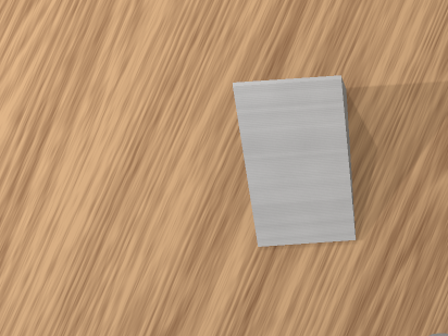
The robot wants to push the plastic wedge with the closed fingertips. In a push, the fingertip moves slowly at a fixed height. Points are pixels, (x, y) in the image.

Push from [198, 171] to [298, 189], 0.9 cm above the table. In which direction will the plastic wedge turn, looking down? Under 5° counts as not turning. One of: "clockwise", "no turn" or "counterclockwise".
counterclockwise
